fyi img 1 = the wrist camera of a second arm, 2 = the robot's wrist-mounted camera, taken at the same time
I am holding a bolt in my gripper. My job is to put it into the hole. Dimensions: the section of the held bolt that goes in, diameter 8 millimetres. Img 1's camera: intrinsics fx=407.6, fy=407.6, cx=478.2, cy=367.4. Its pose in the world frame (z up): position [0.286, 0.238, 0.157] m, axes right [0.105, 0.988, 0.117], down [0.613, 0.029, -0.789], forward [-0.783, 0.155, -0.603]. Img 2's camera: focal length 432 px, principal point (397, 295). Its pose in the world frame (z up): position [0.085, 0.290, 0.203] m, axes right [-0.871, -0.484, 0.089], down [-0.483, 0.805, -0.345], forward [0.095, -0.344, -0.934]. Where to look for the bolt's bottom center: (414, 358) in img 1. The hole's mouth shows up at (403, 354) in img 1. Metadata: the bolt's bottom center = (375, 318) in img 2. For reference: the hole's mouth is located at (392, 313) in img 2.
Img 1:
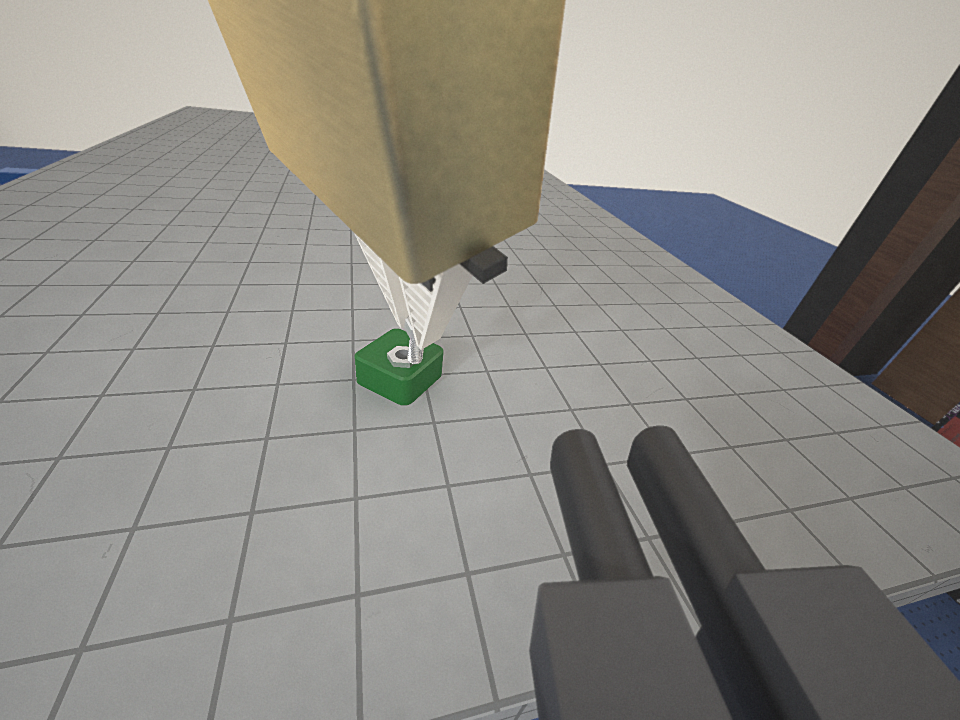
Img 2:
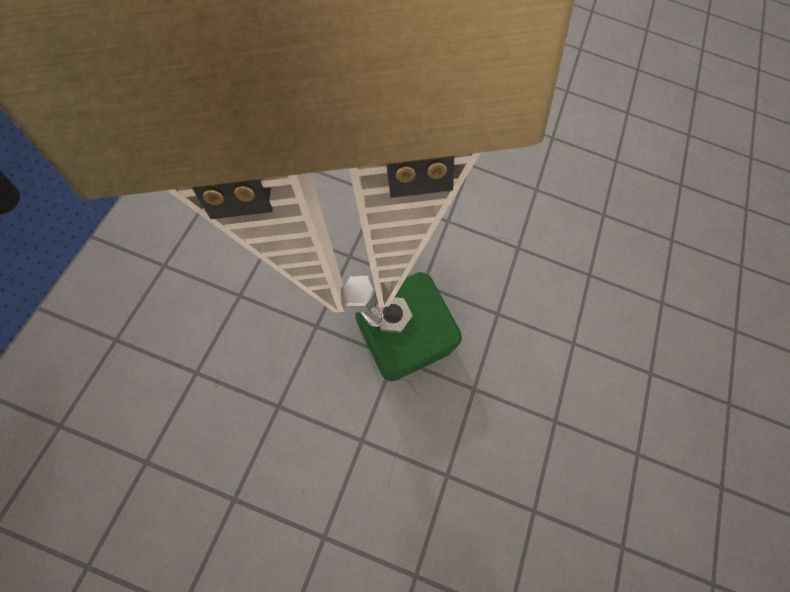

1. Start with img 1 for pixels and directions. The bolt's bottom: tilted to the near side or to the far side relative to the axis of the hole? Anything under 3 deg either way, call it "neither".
Far side
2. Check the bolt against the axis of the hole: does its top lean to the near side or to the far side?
Near side
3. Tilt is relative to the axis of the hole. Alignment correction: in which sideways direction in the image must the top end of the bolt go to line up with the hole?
Left
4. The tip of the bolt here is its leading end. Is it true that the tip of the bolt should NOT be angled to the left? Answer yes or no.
yes
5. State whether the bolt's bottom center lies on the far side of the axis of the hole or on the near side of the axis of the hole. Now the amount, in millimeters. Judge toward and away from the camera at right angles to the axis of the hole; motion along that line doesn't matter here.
5.4 mm to the near side
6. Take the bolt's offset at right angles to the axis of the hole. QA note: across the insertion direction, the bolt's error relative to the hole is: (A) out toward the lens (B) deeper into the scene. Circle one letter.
A
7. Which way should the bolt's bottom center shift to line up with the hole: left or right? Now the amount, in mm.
6.2 mm left
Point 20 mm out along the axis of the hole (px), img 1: (403, 323)
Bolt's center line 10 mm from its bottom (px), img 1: (416, 347)
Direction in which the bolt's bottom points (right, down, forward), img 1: [-0.21, 0.59, 0.78]
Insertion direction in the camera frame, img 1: [-0.12, 0.79, 0.60]
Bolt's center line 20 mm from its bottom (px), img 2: (364, 300)
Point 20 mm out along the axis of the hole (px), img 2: (396, 298)
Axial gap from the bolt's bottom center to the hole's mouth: 1.1 mm
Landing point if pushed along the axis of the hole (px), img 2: (375, 319)
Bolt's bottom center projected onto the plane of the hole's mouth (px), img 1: (414, 360)
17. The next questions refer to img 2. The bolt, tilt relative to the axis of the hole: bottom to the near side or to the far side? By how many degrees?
1 deg to the near side
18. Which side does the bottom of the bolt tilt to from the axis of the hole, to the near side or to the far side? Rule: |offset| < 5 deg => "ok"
ok
